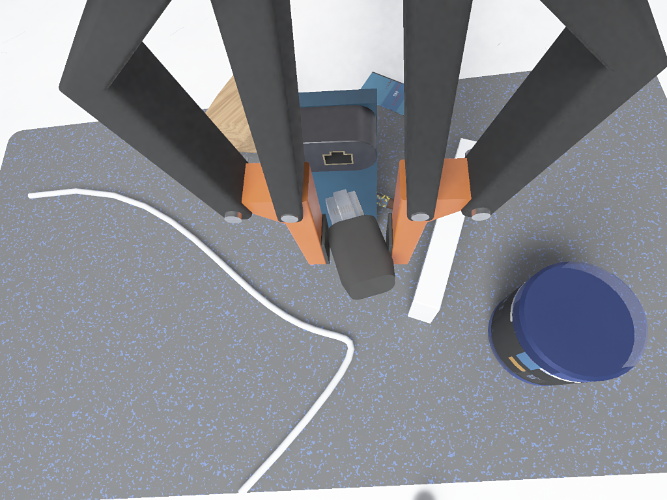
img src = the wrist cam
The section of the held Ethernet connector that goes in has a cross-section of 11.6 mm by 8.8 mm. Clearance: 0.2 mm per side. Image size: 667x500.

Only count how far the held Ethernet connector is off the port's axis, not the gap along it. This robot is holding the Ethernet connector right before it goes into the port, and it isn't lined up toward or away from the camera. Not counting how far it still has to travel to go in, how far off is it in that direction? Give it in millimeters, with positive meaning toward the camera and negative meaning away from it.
+17.6 mm

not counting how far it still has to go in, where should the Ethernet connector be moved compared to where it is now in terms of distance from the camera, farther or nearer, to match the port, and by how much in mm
farther, 17.6 mm

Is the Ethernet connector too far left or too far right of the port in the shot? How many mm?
Right, 1.4 mm

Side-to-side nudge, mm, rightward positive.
-1.4 mm

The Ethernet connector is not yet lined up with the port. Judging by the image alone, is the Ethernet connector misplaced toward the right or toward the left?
Toward the right

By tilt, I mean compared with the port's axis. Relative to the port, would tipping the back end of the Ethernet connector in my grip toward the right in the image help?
No

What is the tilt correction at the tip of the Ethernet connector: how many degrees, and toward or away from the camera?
15° toward the camera

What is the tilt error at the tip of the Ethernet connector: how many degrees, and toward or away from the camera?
15° away from the camera
